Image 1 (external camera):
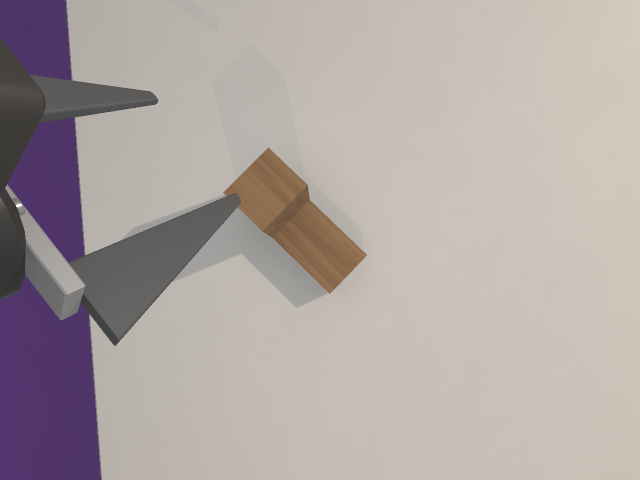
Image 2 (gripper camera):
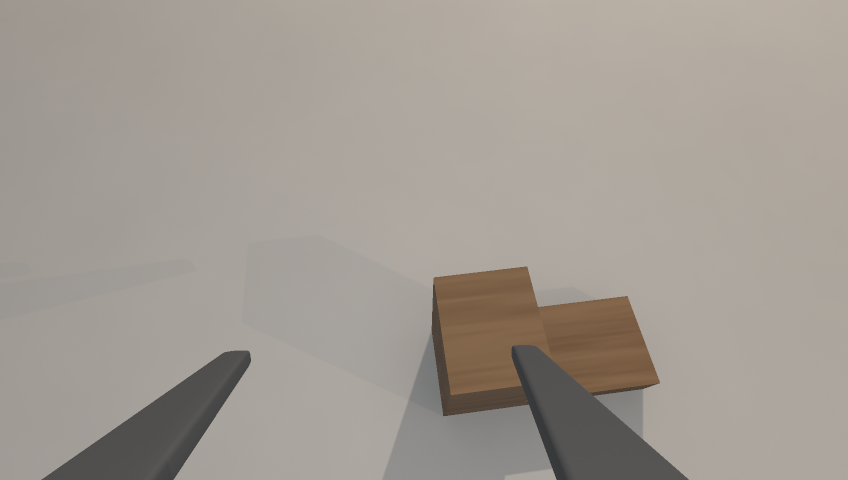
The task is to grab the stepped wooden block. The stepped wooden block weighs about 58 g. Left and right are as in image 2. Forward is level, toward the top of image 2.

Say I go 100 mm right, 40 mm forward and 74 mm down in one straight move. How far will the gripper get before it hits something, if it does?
About 58 mm
